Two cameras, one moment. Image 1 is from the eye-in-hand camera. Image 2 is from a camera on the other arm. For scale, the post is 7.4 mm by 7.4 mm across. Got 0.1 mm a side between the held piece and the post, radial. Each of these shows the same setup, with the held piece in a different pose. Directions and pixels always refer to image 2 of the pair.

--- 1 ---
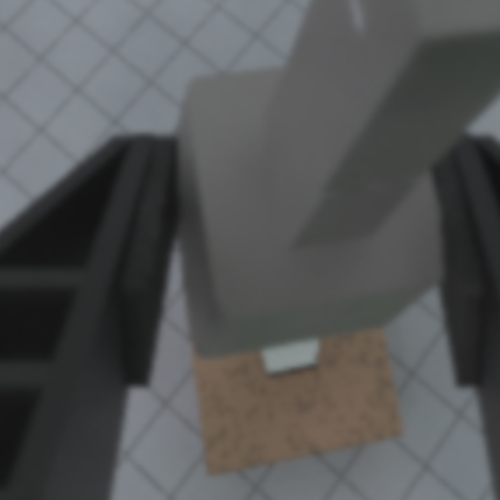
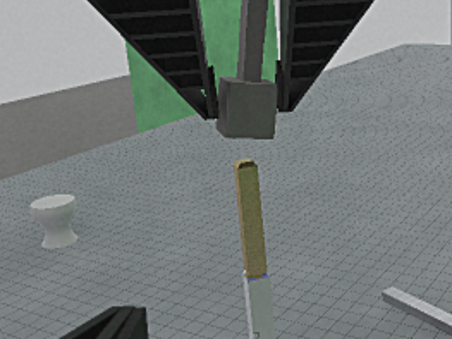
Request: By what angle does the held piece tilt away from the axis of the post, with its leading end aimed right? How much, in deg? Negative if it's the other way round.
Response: -10
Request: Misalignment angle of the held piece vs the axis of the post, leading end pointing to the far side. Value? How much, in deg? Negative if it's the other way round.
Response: -3
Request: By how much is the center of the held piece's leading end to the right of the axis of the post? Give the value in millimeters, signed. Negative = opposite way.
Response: 1
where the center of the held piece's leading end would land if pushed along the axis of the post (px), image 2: [247, 163]
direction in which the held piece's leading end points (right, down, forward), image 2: [-0.10, 0.98, 0.18]
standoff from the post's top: 11 mm

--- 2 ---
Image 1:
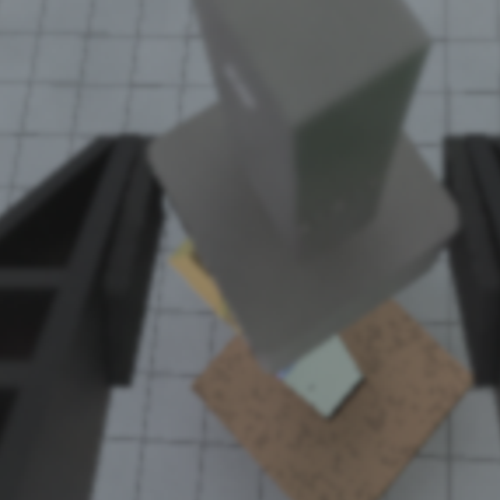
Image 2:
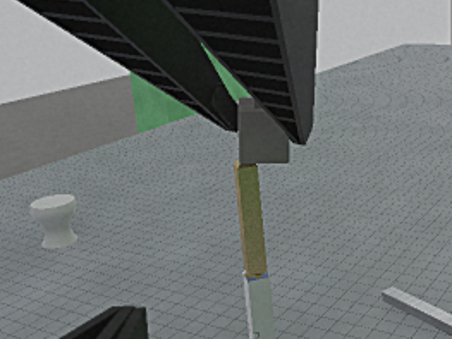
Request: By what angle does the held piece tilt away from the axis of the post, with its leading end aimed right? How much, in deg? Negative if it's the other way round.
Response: -4
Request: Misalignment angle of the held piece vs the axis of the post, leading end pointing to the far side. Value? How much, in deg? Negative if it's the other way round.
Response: 5
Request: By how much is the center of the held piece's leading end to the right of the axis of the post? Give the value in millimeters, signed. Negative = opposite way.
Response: 7
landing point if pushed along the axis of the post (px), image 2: [264, 161]
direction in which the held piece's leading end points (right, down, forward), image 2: [-0.03, 0.94, 0.33]
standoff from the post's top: 2 mm

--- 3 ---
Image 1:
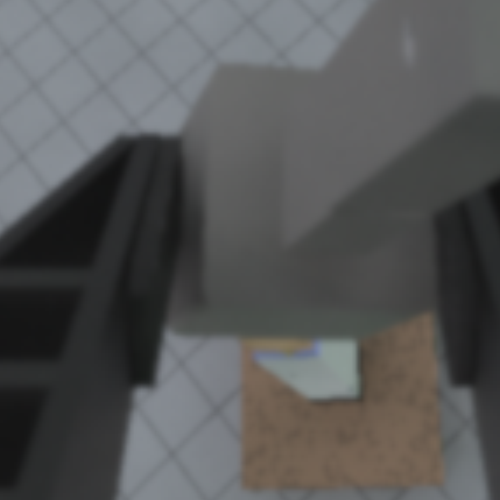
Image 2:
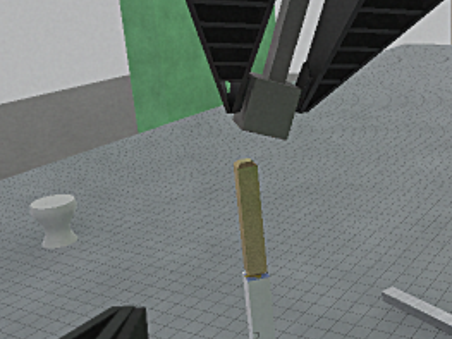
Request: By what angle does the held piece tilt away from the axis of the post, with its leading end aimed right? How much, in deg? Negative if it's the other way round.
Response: -21
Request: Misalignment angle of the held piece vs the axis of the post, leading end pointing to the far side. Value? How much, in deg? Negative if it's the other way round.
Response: -3
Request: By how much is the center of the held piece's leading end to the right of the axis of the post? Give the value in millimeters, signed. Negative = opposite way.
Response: 6
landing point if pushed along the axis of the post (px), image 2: [261, 157]
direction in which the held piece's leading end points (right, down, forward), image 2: [-0.29, 0.95, 0.15]
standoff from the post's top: 10 mm
